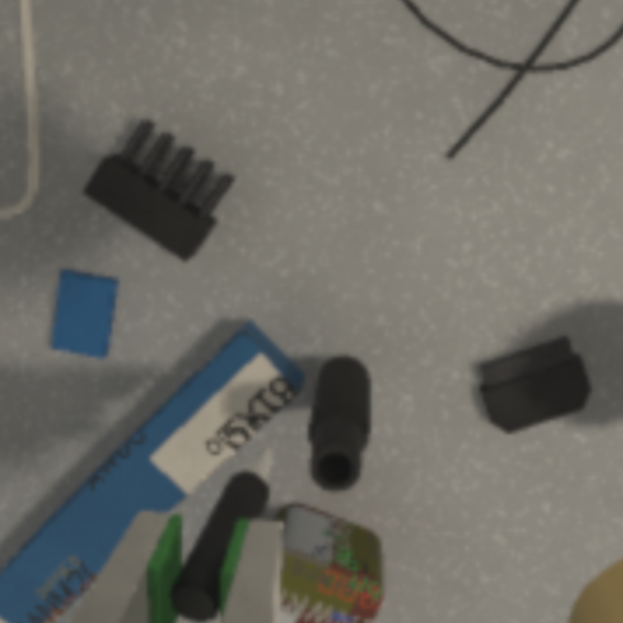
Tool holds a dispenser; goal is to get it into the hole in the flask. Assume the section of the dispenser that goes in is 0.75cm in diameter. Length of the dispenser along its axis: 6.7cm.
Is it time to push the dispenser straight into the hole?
Not yet. Swing the dispenser's back end 6° right and 9° toward the camera, pivoting on its tip. Shift the dispenser 1.73 cm right and 0.27 cm away from the camera. Then slide it straight in.
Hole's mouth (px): (335, 468)
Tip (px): (270, 446)
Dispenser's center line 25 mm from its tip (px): (245, 496)
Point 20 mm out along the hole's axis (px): (332, 499)
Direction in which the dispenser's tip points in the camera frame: [0.12, -0.48, 0.87]
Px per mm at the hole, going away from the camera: 3.6
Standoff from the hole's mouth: 0.03 cm
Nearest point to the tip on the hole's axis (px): (335, 469)
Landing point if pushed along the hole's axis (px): (270, 446)
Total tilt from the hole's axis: 11°
